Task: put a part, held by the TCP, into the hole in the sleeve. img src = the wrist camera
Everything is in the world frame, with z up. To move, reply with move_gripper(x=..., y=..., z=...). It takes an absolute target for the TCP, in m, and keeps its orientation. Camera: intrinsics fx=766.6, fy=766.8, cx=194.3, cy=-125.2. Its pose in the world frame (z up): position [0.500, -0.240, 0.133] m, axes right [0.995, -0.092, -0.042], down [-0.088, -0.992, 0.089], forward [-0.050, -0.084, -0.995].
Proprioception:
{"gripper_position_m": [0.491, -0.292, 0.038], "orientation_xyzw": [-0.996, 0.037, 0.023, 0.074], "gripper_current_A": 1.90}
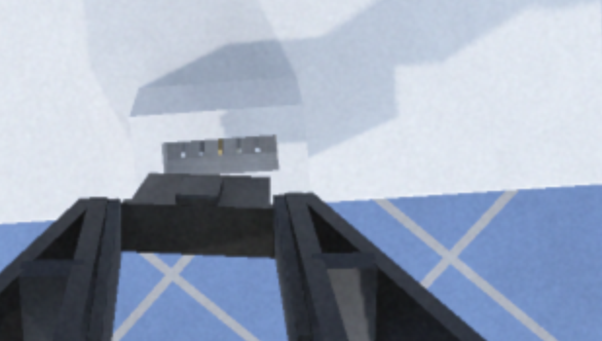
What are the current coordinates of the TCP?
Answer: [0.491, -0.292, 0.038]
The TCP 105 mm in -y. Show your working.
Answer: Now at [0.491, -0.292, 0.038]
Move by [0.000, -0.105, 0.000]
x: 0.491 + 0.000 = 0.491
y: -0.292 - 0.105 = -0.397
z: 0.038 + 0.000 = 0.038
=> move_gripper(x=0.491, y=-0.397, z=0.038)
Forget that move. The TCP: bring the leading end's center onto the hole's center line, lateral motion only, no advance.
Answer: move_gripper(x=0.493, y=-0.291, z=0.038)
